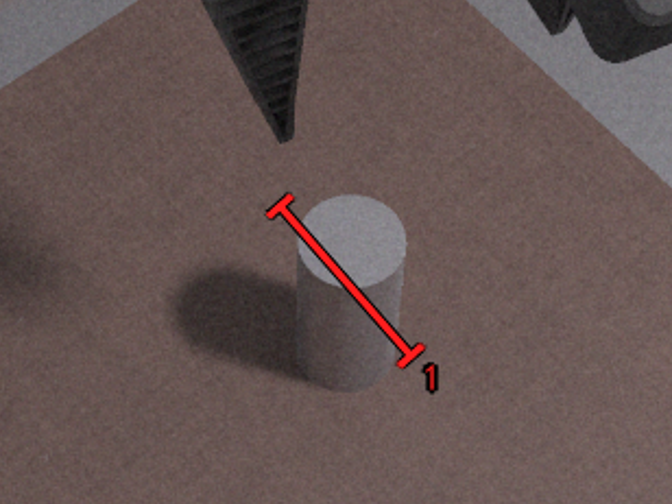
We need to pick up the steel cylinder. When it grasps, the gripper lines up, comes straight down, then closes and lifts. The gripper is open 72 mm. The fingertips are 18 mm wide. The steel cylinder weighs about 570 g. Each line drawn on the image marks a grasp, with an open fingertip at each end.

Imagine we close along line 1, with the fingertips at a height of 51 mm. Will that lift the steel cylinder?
Yes
